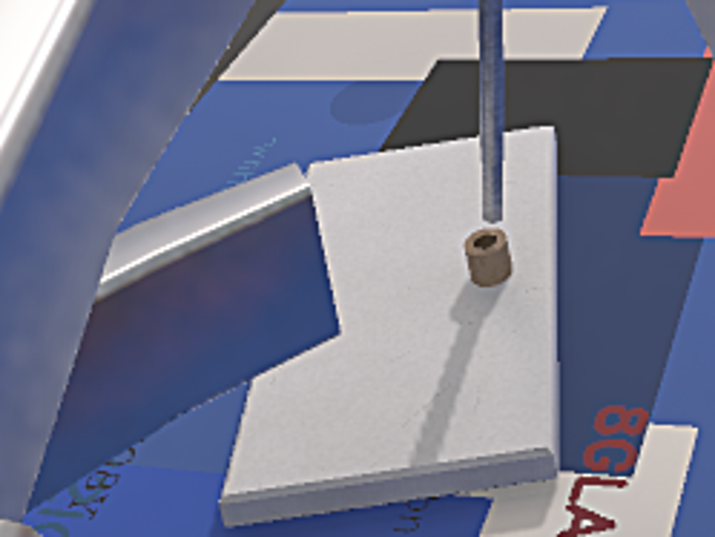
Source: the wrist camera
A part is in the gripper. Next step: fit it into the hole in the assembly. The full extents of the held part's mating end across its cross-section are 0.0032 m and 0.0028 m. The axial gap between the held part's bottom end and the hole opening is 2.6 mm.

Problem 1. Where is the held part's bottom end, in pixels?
(492, 216)

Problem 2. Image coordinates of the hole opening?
(485, 241)

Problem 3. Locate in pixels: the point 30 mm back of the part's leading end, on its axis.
(490, 35)

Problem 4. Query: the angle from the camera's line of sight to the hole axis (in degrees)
56°

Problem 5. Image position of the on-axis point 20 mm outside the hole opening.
(457, 111)

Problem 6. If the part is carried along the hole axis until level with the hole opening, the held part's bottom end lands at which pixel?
(496, 233)

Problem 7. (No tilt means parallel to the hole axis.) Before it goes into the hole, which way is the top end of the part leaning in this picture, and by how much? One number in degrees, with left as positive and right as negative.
-9°

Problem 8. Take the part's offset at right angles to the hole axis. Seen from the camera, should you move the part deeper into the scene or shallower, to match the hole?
Shallower

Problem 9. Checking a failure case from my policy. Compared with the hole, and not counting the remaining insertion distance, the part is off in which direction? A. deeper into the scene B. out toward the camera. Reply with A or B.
A

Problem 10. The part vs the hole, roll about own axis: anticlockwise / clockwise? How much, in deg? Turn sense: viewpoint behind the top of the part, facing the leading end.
Can't tell exactly from this view: probably between 38° clockwise and 9° anticlockwise. A closer look or another angle would help.

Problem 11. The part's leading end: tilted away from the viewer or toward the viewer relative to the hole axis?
Away
